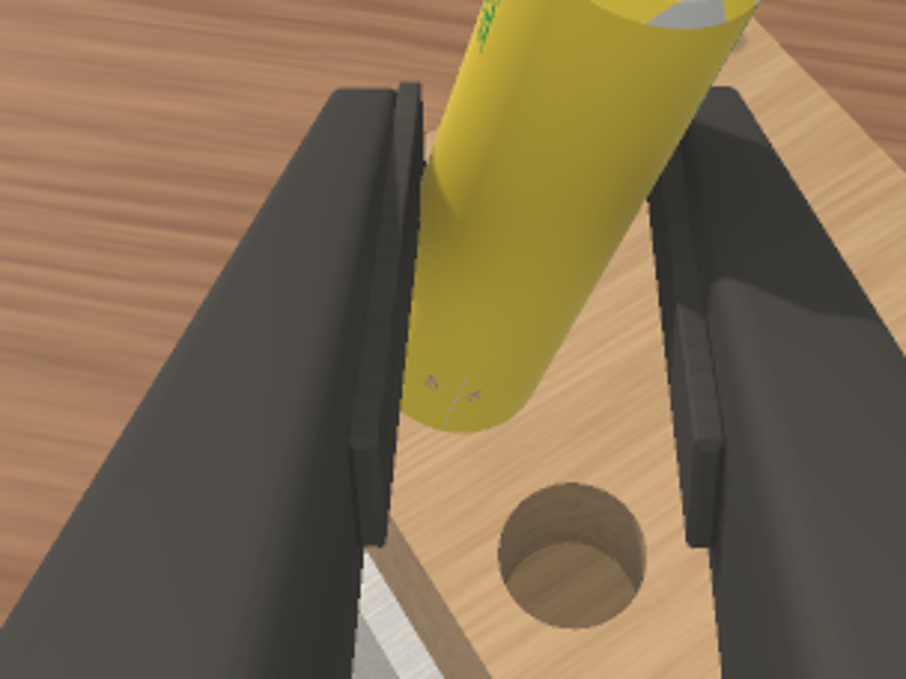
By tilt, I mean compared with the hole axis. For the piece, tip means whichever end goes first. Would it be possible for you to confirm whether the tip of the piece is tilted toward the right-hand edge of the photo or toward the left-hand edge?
It is tilted toward the left-hand edge.
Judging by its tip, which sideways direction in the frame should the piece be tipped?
Right
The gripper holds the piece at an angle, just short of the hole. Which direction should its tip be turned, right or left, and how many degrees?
Right, 15 degrees
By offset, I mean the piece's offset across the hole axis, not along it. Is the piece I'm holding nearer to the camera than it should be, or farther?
It's farther than it should be.
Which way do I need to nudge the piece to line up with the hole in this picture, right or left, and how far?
Right, 10.5 mm
